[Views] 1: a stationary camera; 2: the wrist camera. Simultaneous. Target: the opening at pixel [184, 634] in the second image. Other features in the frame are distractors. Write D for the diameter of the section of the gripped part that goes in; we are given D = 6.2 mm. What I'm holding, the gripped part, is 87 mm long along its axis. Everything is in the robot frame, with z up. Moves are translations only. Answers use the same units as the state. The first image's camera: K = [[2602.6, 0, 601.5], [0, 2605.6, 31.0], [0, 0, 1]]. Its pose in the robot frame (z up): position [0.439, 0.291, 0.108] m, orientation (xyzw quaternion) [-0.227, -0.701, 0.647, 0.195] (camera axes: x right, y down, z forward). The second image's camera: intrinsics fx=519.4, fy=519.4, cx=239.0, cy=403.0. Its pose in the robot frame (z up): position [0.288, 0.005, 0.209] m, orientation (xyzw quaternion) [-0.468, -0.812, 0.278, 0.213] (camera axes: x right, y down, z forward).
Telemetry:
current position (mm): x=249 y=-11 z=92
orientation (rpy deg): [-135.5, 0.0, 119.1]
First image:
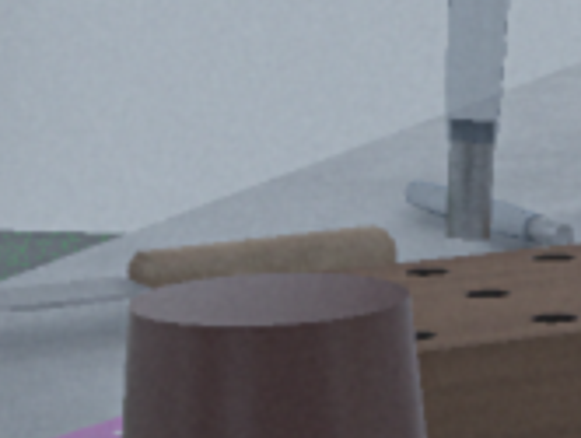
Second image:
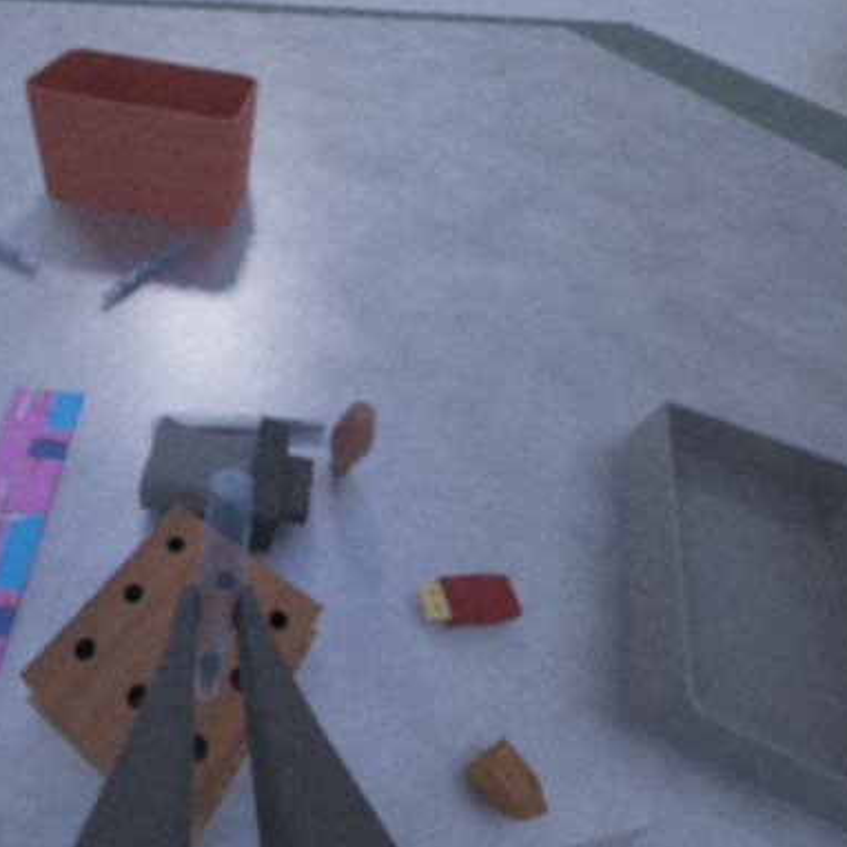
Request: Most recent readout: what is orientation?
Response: [-135.5, 0.0, 119.1]
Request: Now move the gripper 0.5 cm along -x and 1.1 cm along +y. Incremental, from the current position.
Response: x=-5 y=11 z=0
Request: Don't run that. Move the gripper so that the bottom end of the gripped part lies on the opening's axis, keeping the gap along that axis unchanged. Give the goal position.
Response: x=237 y=-25 z=92
